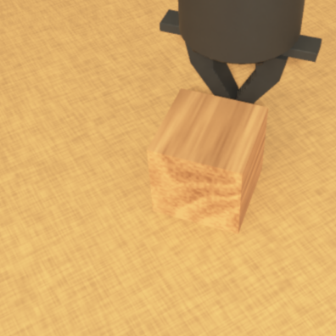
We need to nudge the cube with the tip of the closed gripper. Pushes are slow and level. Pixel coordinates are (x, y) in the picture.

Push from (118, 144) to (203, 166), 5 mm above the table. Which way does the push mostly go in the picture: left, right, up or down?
right

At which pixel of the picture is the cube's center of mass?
(209, 160)

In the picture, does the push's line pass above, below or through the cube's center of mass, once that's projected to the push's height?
Above it

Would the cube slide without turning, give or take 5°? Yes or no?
No
